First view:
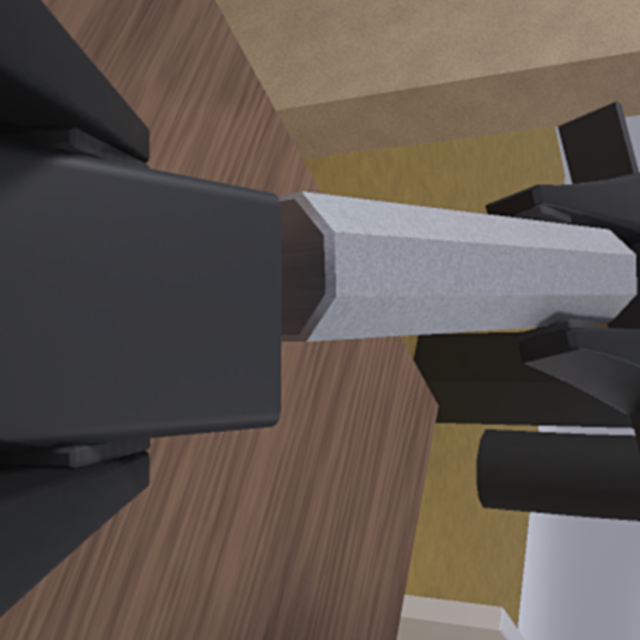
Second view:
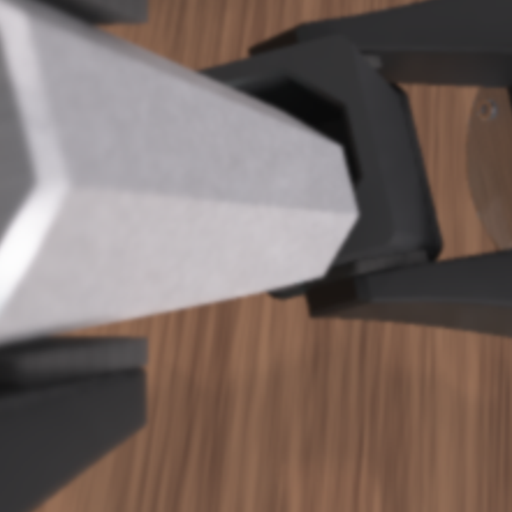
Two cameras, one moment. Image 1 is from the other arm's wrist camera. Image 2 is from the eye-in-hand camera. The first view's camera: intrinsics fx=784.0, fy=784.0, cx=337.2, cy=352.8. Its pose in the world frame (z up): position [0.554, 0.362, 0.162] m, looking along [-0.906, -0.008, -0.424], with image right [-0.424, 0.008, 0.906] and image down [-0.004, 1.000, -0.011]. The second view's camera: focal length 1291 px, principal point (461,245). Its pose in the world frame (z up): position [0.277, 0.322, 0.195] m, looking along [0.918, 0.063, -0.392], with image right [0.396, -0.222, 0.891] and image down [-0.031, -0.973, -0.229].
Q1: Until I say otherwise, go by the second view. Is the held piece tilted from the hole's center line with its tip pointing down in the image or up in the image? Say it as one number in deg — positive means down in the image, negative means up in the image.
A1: -3

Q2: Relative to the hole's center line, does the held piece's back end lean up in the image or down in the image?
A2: Down

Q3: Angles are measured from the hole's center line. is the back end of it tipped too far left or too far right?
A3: right

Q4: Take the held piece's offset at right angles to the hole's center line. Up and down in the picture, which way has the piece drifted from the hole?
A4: Down

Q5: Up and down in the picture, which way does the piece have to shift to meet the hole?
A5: Up
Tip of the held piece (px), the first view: (278,268)
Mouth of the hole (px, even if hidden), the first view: (207,313)
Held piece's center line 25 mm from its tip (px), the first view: (376,271)
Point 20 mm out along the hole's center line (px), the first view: (299,317)
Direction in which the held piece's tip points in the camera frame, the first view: [-0.70, 0.06, -0.72]
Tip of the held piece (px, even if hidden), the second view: (269,202)
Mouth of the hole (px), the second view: (268,162)
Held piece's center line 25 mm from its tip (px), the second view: (226,197)
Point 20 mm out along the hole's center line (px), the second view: (233,147)
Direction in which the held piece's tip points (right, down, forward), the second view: [0.07, -0.01, 1.00]
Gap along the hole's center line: 13.3 mm
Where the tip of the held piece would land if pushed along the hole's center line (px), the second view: (290,209)
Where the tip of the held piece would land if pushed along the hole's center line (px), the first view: (214,262)

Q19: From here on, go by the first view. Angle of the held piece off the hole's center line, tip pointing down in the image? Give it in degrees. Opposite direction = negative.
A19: 3

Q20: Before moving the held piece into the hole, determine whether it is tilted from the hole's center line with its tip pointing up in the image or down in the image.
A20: Down

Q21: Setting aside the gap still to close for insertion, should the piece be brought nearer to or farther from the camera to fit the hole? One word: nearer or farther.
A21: farther

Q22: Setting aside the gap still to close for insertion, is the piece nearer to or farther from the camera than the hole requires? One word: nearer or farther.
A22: nearer
